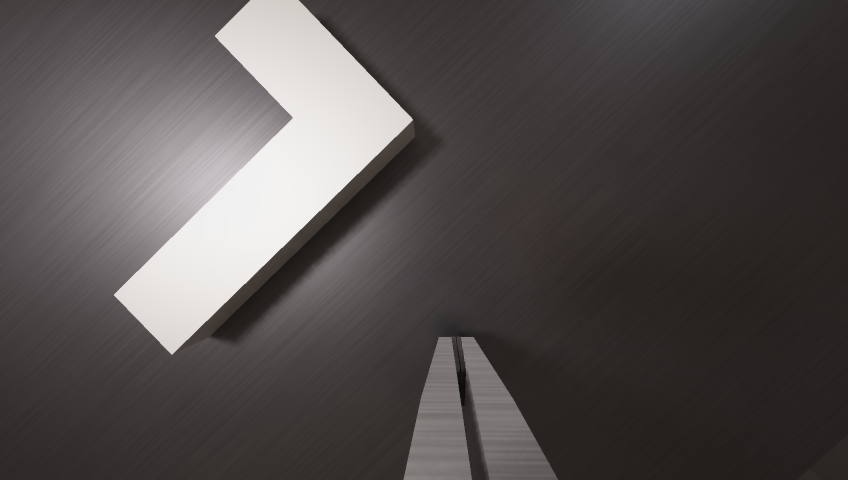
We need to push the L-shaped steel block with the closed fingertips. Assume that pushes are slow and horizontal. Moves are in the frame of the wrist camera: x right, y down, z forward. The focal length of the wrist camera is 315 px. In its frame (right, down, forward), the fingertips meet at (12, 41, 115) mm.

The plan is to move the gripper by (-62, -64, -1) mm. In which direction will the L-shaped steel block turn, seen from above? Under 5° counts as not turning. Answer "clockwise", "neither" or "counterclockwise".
neither
